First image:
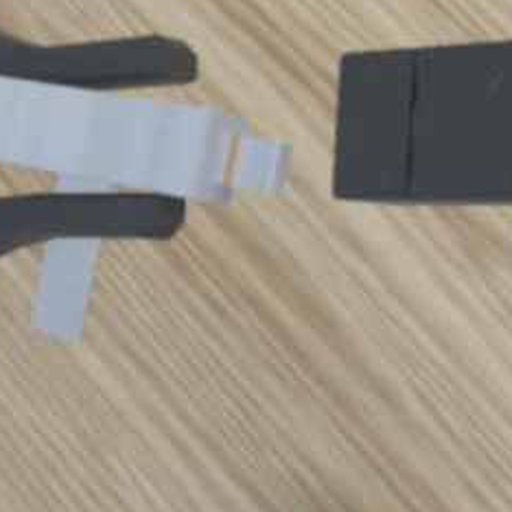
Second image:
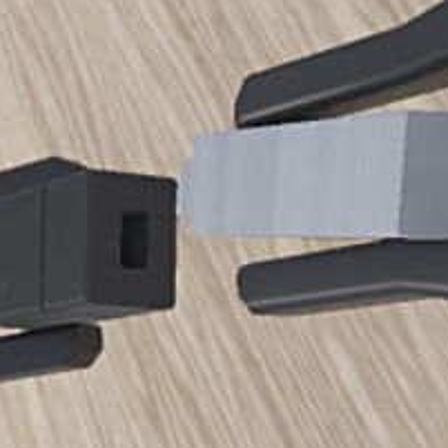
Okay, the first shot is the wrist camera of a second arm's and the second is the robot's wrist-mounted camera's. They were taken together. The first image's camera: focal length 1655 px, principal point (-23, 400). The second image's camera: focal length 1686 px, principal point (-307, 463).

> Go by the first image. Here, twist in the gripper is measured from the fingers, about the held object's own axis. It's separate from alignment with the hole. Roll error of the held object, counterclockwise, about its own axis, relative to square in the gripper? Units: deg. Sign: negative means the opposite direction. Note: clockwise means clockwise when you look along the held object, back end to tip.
-1

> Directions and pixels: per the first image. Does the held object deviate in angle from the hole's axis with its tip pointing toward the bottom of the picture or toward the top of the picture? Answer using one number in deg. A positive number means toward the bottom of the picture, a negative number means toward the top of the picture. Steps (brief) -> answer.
Tip at (282, 169)
30 mm back along its center line: (32, 125)
If it were straight, that would be at (53, 172)
The difference has a component of 47.3 px toward the top of the picture
At about 9.57 px/mm, that's 47.3 / 9.57 = 4.9 mm
Its back end leans asin(4.9 / 30) = 9° that way, so its tip points toward the bottom of the picture
Answer: +9

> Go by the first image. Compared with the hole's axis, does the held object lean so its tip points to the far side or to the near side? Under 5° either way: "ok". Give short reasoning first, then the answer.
Tip at (282, 169)
30 mm back along its center line: (32, 125)
If it were straight, that would be at (53, 172)
The difference has a component of 24.8 px to the near side
At about 6.69 px/mm, that's 24.8 / 6.69 = 3.7 mm
Its back end leans asin(3.7 / 30) = 7° that way, so its tip points to the far side
Answer: Far side

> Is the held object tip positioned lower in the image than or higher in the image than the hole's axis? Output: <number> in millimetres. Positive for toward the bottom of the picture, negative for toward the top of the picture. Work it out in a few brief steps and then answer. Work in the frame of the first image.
Tip at (282, 169), hole at (366, 130)
Gap along the axis ≈ 8.8 mm
Pushed straight in, it lands at (361, 167)
Its miss has a component of 37.2 px toward the bottom of the picture
Scale that way ≈ 11.28 px/mm
Offset = 37.2 / 11.28 = 3.3 mm
Answer: +3.3
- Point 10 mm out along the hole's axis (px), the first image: (275, 133)
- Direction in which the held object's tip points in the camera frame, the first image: [0.76, 0.24, -0.61]
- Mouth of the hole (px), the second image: (134, 239)
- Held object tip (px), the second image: (189, 188)
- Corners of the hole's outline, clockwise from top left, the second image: (121, 208), (148, 211), (147, 270), (120, 267)
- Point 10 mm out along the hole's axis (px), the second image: (199, 223)
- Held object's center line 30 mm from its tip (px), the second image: (387, 178)
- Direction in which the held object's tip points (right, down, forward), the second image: [-0.20, -0.13, 0.97]
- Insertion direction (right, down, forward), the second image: [-0.34, 0.02, 0.94]
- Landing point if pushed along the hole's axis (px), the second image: (132, 204)

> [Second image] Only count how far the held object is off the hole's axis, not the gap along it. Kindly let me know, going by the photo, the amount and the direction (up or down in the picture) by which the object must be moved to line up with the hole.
Down, 3.3 mm

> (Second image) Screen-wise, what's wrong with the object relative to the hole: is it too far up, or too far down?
It's too far up on the screen.
